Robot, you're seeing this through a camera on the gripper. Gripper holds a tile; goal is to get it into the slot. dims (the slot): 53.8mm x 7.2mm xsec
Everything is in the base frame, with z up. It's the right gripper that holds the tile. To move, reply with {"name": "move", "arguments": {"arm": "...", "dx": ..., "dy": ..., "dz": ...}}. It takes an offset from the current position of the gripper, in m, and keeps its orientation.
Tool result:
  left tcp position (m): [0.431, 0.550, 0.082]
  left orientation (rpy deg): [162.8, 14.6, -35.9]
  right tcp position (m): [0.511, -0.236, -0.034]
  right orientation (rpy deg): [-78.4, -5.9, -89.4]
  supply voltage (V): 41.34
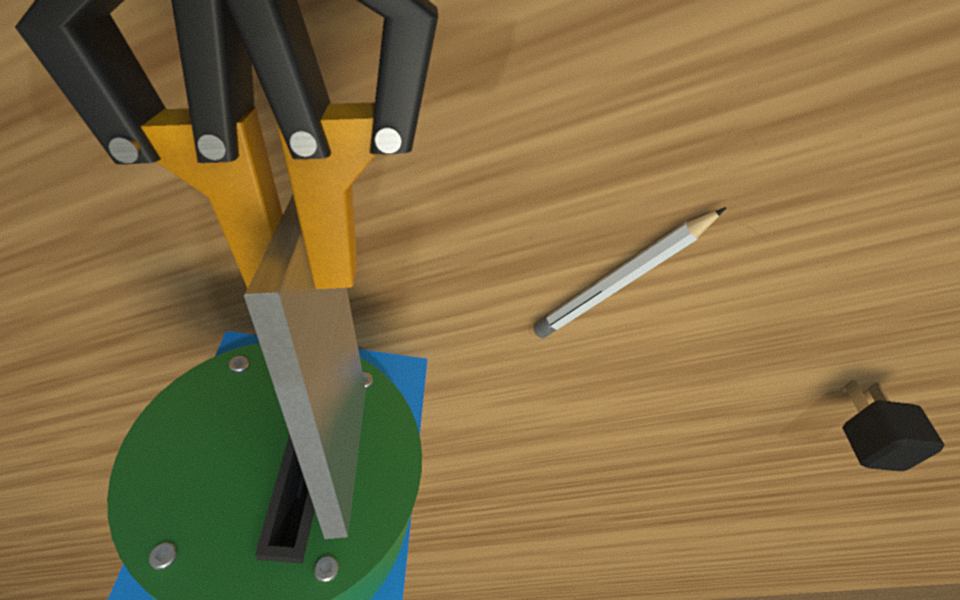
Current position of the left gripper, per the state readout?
[0.431, 0.550, 0.082]

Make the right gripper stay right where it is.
{"name": "move", "arguments": {"arm": "right", "dx": 0.000, "dy": 0.000, "dz": 0.000}}

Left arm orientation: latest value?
[162.8, 14.6, -35.9]
